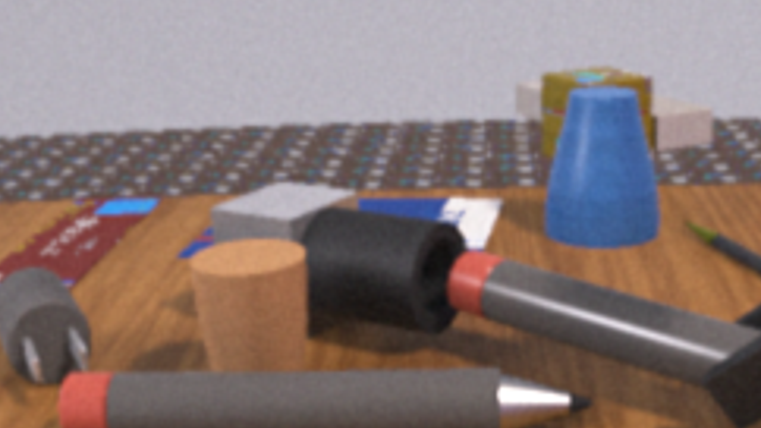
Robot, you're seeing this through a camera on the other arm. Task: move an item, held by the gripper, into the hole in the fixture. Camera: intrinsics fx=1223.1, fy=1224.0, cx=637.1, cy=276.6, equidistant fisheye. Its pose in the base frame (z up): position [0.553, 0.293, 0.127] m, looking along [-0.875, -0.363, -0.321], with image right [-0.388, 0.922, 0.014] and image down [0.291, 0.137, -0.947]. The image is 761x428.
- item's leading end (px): [466, 280]
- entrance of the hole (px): [441, 278]
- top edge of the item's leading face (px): [472, 253]
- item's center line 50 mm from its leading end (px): [619, 326]
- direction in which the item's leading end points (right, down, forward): [-0.84, -0.23, 0.50]
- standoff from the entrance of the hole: 6 mm
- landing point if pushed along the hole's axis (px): [448, 277]
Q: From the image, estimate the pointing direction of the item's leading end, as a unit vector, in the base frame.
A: [-0.18, -0.98, 0.05]
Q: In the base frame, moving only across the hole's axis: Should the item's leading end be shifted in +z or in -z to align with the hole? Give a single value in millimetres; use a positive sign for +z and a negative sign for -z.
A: +1
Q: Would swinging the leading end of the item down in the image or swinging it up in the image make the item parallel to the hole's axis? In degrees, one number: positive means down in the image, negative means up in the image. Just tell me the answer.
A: +6
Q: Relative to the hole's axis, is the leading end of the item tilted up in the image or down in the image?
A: up
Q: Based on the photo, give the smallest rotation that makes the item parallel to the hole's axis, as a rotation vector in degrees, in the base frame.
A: [3, 0, 10]
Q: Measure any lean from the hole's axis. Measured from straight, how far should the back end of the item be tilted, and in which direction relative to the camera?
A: 8°, away from the camera
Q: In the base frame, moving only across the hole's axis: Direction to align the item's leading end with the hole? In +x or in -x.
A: +x
